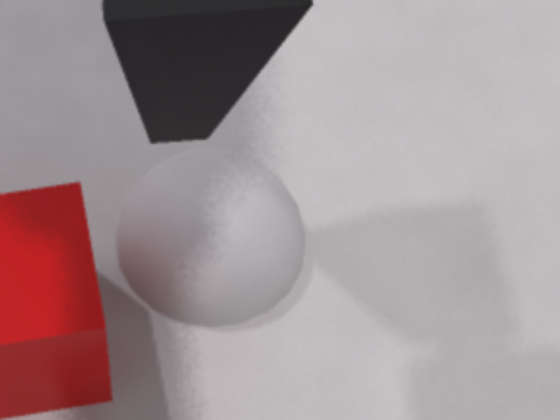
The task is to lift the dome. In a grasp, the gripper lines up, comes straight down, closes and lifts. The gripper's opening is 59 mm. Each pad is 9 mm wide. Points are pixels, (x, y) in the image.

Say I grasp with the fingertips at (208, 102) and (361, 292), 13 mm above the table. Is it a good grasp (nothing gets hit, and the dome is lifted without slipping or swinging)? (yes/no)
no
